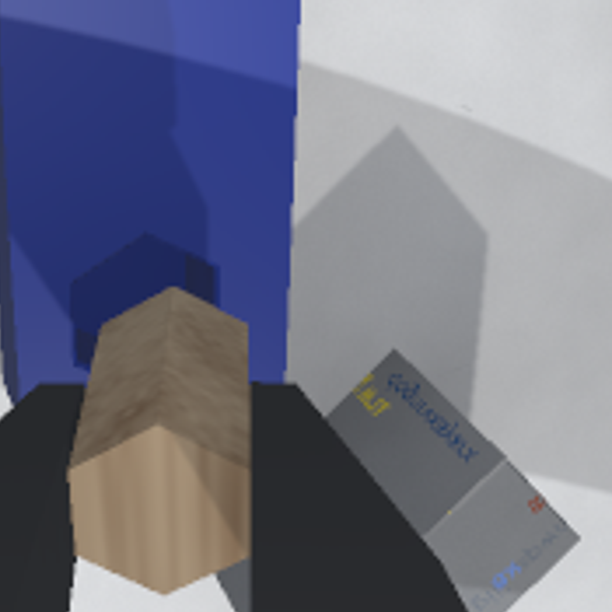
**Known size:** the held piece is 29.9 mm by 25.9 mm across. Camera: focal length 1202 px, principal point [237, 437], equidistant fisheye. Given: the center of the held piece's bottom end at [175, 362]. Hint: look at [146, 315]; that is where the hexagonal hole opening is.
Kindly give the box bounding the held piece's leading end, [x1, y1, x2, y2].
[101, 290, 248, 430]
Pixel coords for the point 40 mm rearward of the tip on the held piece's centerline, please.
[163, 483]
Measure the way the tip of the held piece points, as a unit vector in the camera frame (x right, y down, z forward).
[0.00, -0.51, 0.86]
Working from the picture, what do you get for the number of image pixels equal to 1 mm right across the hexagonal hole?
5.3
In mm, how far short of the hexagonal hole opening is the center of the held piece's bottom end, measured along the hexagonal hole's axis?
12 mm
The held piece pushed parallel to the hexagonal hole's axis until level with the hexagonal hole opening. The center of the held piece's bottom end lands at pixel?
[157, 335]
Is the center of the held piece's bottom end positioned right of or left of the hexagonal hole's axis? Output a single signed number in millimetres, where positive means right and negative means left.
2
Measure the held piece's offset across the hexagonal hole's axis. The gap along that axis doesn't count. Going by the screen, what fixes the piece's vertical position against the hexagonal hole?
Bring it higher
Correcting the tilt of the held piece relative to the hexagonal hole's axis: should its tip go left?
Yes
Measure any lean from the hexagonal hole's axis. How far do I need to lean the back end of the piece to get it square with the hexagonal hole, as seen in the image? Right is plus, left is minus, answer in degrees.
19°
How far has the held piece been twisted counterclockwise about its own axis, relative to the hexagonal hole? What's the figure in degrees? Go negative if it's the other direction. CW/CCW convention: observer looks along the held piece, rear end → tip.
1
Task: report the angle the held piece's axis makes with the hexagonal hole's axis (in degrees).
19 degrees
